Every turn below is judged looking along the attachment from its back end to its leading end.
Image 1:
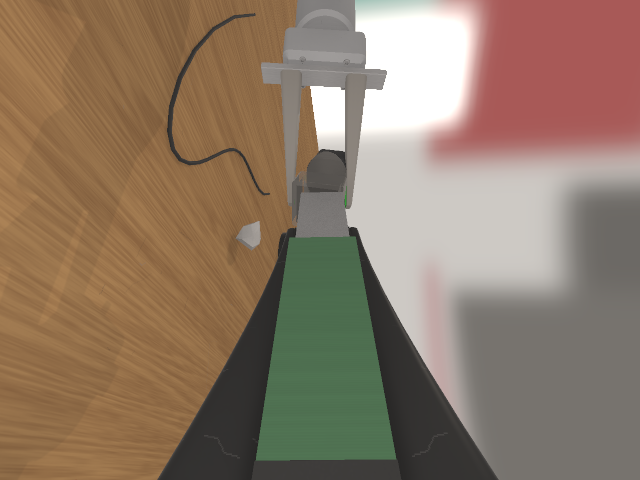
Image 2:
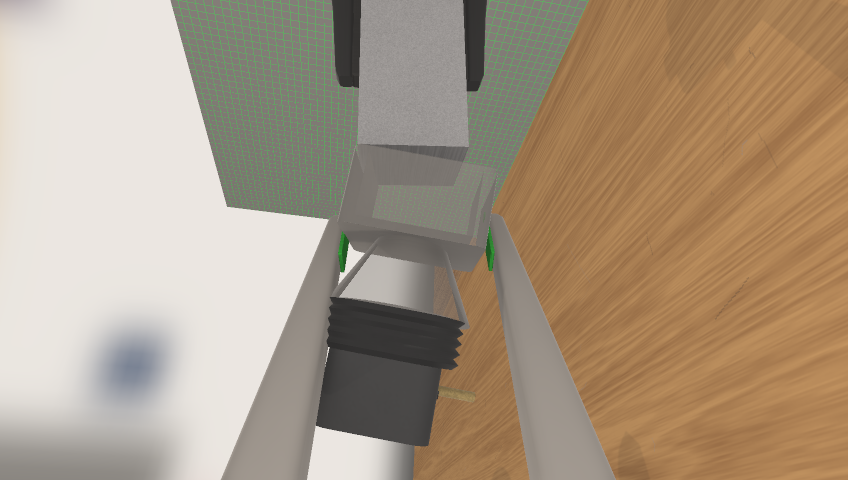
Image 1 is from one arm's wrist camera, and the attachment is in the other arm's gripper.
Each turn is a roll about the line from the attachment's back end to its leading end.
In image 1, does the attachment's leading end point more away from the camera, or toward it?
toward
